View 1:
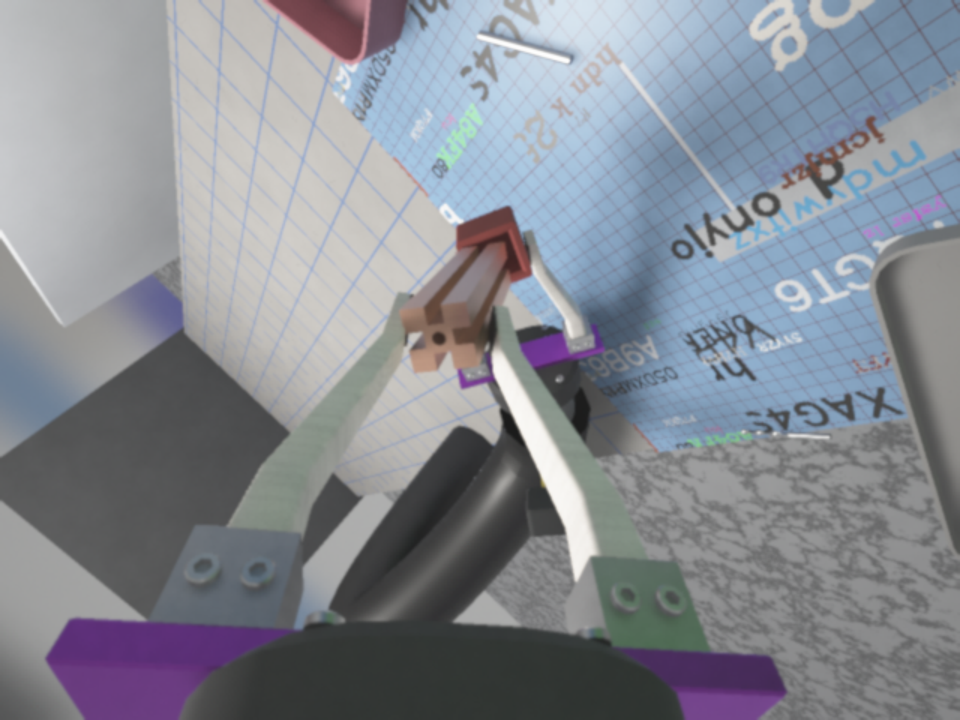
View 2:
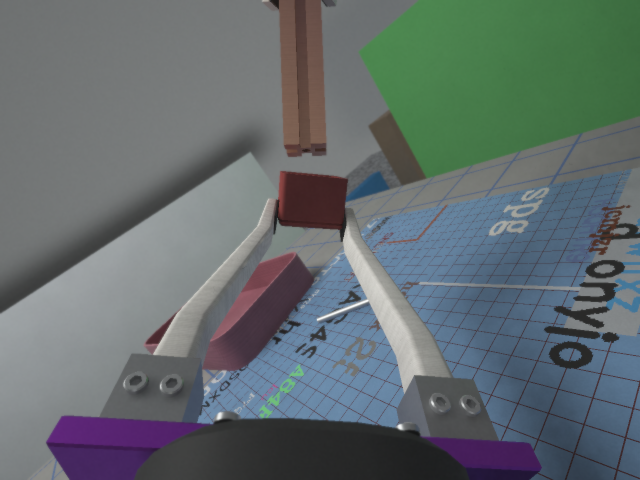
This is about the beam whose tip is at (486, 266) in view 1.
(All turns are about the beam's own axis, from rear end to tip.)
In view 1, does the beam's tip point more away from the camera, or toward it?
Away
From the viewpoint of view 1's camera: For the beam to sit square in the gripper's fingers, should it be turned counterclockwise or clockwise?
Clockwise
